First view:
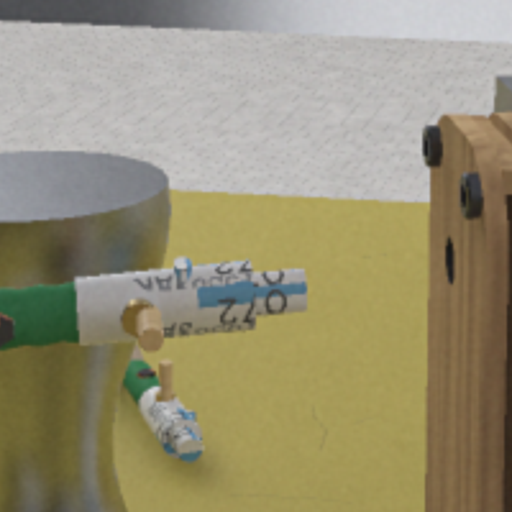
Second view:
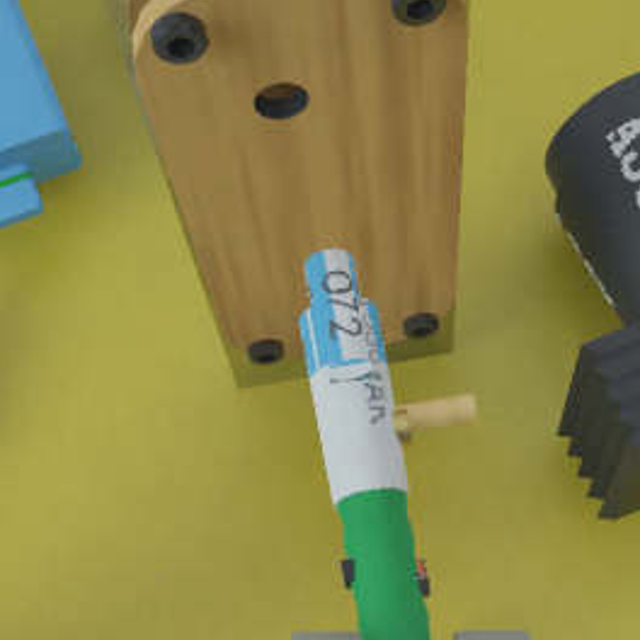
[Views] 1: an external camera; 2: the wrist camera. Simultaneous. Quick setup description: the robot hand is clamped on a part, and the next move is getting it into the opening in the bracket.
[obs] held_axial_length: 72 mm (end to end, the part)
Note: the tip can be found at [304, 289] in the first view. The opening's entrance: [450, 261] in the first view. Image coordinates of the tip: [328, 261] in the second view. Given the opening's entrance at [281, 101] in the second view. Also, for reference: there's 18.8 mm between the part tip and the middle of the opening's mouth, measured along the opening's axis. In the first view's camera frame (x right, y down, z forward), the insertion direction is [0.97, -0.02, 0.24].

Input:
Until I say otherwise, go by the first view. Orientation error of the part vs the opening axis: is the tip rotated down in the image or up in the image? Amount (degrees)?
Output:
2° up

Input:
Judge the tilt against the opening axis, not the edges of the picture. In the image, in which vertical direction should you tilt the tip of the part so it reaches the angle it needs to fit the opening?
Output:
Down

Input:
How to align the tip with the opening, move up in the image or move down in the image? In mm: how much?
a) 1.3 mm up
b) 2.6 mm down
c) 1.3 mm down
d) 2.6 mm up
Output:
d

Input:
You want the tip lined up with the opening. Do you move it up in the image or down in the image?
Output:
Up

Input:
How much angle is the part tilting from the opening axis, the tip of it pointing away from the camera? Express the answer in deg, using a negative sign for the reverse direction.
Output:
-1

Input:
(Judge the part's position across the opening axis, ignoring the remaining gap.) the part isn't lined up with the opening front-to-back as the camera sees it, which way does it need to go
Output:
back, away from the camera
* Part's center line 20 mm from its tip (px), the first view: [140, 305]
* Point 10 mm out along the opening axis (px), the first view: [372, 265]
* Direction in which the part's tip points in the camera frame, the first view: [0.97, -0.07, 0.23]
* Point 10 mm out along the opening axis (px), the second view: [295, 181]
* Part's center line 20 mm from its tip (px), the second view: [359, 434]
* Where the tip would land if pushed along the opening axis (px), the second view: [301, 110]
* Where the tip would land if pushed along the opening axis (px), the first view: [453, 281]

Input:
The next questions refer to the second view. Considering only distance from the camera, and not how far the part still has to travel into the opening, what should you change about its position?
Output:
Move it closer to the camera

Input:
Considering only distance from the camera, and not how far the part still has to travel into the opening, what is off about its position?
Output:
It is too far from the camera
